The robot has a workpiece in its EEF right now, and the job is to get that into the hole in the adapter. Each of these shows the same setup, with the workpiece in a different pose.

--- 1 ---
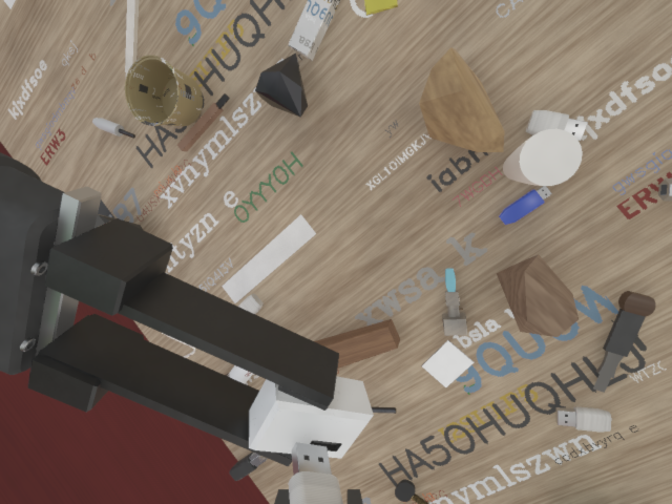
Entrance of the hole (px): (324, 446)
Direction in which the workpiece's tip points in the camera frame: [-0.19, -0.39, 0.90]
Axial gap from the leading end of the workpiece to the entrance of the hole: 3.1 mm

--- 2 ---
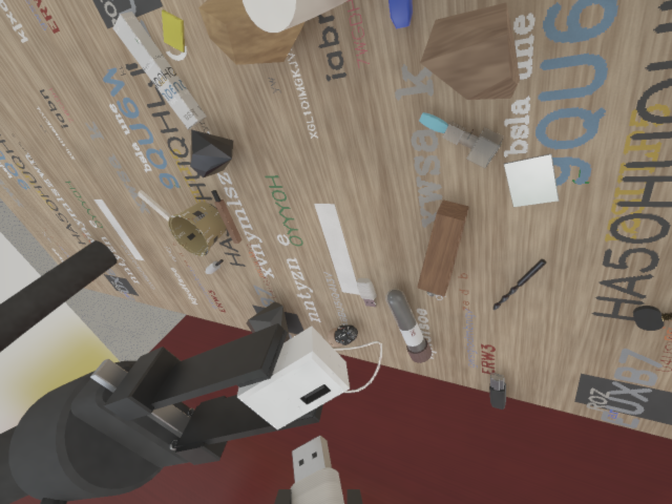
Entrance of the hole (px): (315, 394)
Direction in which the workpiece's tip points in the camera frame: [-0.19, -0.49, 0.85]
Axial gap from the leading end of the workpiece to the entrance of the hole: 22.7 mm

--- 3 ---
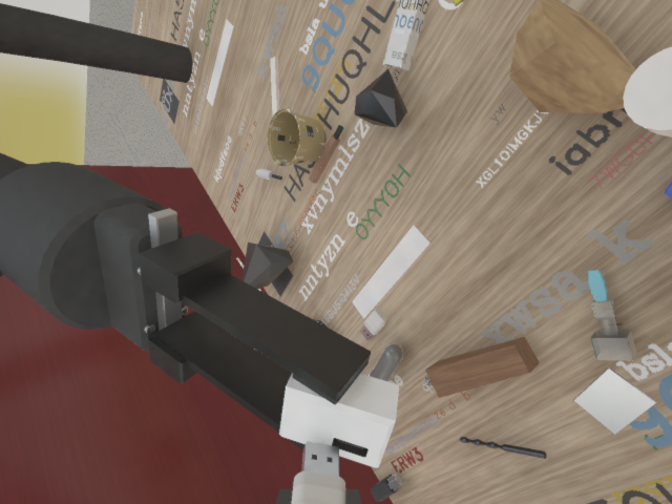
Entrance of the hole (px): (349, 447)
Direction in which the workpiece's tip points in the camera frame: [0.00, -0.40, 0.92]
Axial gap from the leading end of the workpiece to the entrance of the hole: 1.6 mm

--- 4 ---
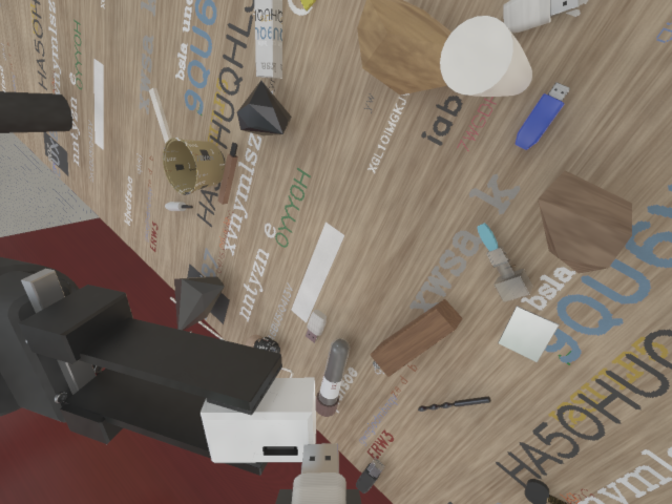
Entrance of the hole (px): (280, 451)
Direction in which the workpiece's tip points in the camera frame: [0.00, -0.40, 0.92]
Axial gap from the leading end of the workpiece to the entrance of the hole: 0.7 mm

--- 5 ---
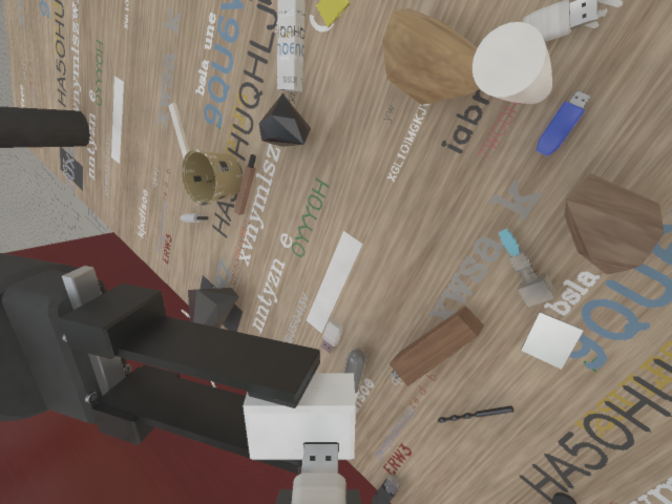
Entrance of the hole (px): (321, 447)
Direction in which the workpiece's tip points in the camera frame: [0.00, -0.40, 0.92]
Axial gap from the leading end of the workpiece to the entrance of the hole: 0.2 mm

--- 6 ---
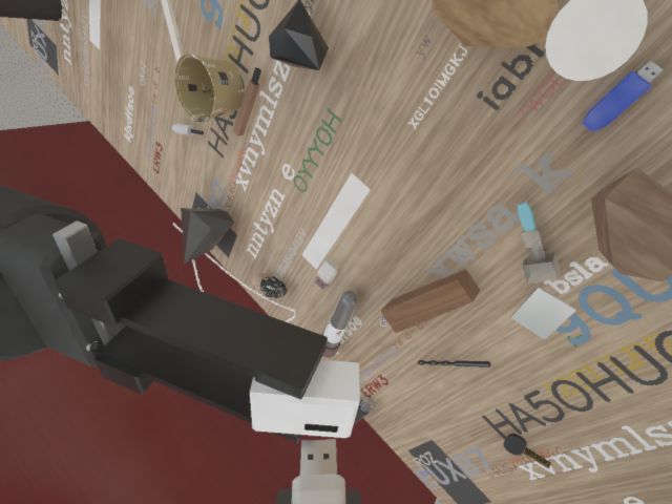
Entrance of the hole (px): (321, 428)
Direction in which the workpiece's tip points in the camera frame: [-0.04, -0.57, 0.82]
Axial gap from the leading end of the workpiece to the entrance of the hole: 7.5 mm

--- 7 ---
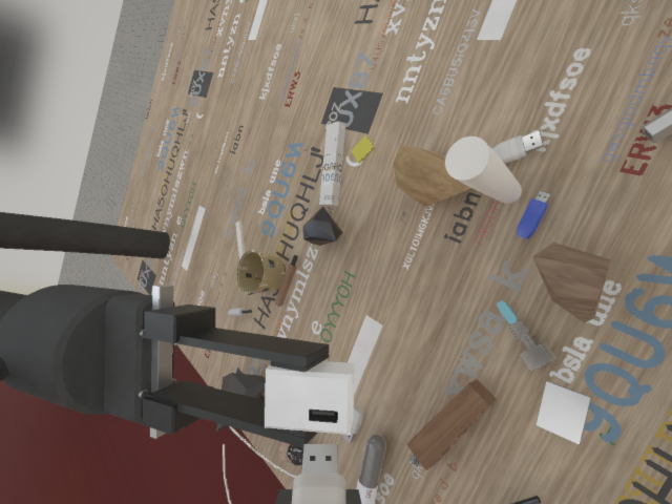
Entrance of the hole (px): (323, 416)
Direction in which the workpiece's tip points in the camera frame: [0.00, -0.40, 0.92]
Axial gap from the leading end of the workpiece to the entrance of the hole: 26.3 mm

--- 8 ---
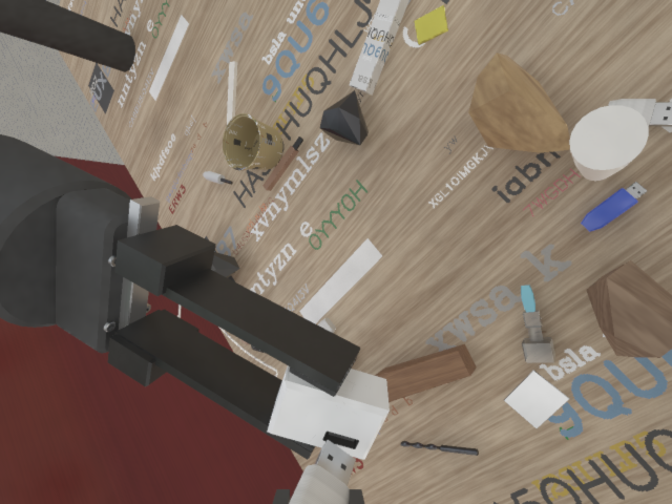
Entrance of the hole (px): (340, 440)
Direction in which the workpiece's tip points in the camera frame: [0.31, -0.29, 0.90]
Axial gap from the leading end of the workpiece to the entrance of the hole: 3.7 mm
